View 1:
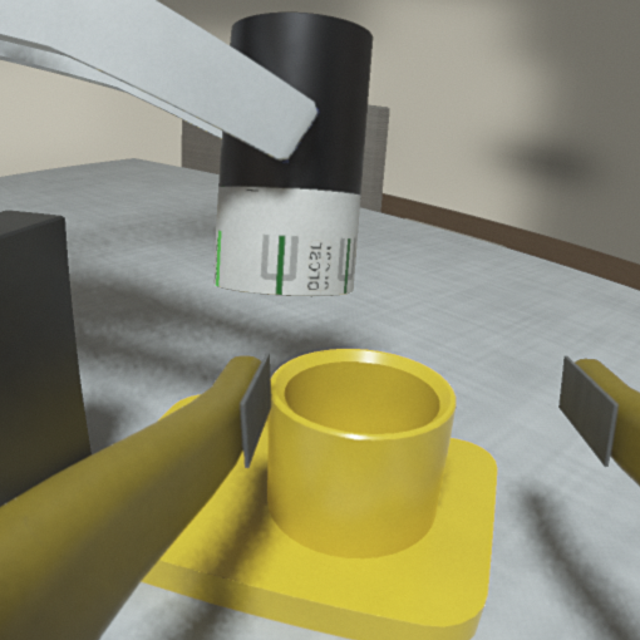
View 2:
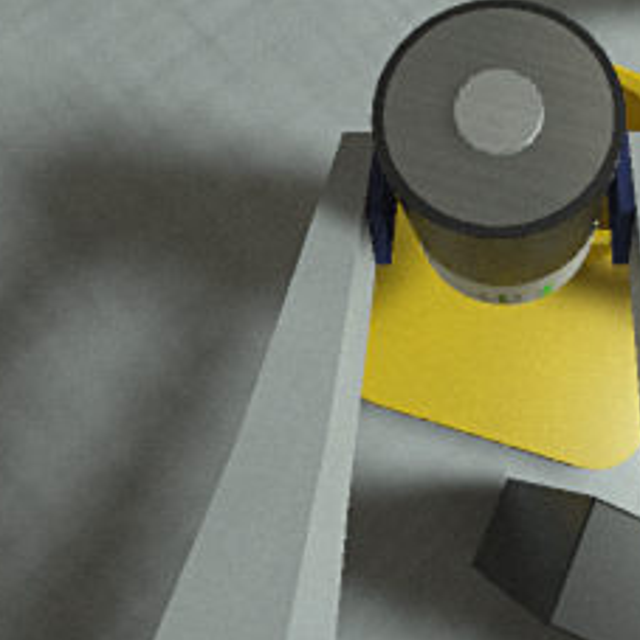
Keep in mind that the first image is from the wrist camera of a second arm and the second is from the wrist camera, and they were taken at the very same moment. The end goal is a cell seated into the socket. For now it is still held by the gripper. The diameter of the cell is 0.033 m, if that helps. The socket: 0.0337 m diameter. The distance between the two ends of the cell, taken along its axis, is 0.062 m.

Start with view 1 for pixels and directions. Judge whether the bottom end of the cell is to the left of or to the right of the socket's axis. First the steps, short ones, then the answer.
Leading end at (283, 286), socket at (363, 387)
Gap along the axis ≈ 14.1 mm
Pushed straight in, it lands at (281, 341)
Its miss has a component of 84.3 px to the left
Scale that way ≈ 4.38 px/mm
Offset = 84.3 / 4.38 = 19.2 mm
Answer: left
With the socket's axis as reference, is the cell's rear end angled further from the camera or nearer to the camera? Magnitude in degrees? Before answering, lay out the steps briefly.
If it were straight, the cell would be seen about 71° from end-on
It's seen about 83° from end-on
Its rear end leans 83 - 71 = 12° further from the camera, so its leading end points nearer to the camera
Answer: further, 12 degrees
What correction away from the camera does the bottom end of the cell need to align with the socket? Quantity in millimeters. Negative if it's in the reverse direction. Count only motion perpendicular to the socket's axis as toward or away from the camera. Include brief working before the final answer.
View 1: leading end at (283, 286), socket at (363, 387)
View 2: leading end at (505, 217), socket at (597, 149)
Let g be the gap along the axis, d the offset away from view 1's camera, and s the offset to the right in view 1
s ≈ -19.3 mm
In view 1 it looks 21.6 mm out along the axis: 0.89 g + 0.46 d + 0.04 s = 21.6
In view 2 it looks -21.1 mm out along the axis: 0.38 g - 0.63 d + 0.68 s = -21.1
Solving: g = 14.2 mm, d = 21.2 mm
Answer: -21.2
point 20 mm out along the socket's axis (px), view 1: (371, 299)
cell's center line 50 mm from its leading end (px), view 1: (298, 76)
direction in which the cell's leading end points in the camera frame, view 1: [-0.08, 0.96, 0.26]
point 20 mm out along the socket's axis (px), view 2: (626, 121)
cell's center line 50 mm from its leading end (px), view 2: (500, 138)
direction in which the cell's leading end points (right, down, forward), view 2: [0.00, 0.28, 0.96]
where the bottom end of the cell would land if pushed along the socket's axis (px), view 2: (492, 231)
